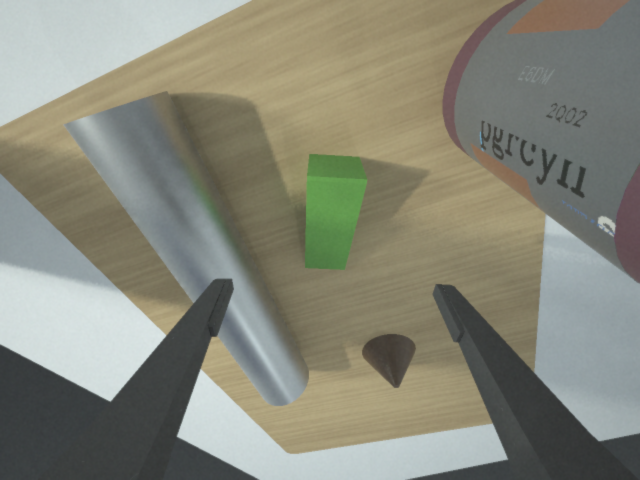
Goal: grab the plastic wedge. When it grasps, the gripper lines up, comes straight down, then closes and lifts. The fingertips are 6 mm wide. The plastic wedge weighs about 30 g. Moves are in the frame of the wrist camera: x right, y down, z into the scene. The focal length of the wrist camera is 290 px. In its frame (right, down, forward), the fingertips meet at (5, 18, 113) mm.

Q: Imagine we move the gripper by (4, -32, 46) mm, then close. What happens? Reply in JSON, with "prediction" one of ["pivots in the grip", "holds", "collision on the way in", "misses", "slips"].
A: {"prediction": "holds"}

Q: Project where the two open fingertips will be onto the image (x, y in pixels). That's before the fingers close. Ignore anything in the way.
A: (266, 211) and (408, 216)

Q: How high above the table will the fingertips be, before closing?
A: 9 mm

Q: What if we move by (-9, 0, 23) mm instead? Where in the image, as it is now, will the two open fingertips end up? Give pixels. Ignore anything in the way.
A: (228, 275) and (394, 280)

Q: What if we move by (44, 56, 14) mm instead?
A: (342, 407) and (519, 410)
